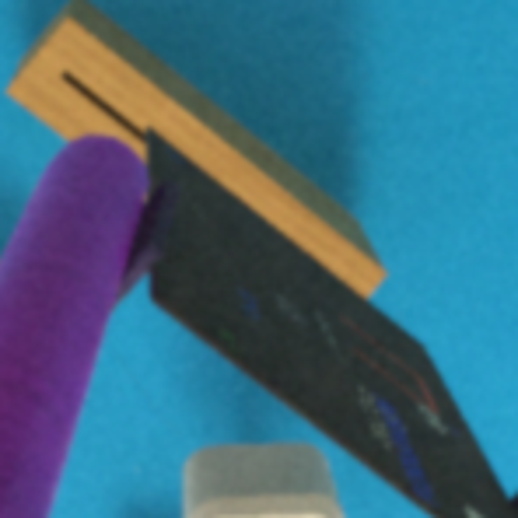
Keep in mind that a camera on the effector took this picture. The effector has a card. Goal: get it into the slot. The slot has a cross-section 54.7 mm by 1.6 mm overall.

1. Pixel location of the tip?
(287, 239)
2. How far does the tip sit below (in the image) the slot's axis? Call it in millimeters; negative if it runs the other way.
2.2
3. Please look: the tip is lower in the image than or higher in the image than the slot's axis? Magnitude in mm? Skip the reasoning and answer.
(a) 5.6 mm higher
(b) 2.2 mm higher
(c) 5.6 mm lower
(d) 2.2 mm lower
d
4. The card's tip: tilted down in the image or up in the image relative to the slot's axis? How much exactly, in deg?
0°
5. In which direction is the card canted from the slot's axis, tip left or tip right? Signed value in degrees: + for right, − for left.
0
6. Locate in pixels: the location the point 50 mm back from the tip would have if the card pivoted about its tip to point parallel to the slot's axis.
(327, 347)
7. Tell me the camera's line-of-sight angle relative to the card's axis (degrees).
16°
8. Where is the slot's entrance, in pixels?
(189, 173)
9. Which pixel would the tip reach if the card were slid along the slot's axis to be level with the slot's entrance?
(267, 184)
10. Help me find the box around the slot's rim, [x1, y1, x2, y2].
[63, 72, 310, 271]
